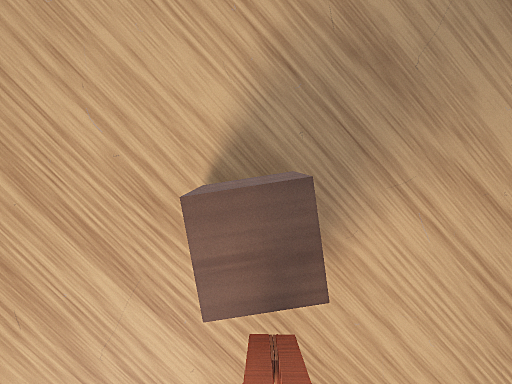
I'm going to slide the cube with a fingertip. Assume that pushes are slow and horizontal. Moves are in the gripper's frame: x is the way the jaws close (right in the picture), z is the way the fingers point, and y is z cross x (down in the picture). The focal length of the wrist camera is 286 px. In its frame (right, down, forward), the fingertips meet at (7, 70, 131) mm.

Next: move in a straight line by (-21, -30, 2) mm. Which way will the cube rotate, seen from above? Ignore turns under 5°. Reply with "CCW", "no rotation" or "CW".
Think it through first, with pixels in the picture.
The push goes from (271, 345) to (227, 282).
In the picture, it goes mostly up.
The center of mass is at (255, 234).
The push's line passes left of the center of mass.
Pushing up, left of the center of mass, turns it clockwise.
Answer: CW

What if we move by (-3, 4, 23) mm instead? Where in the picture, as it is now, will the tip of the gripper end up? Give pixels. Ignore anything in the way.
(263, 321)

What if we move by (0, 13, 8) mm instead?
(269, 357)
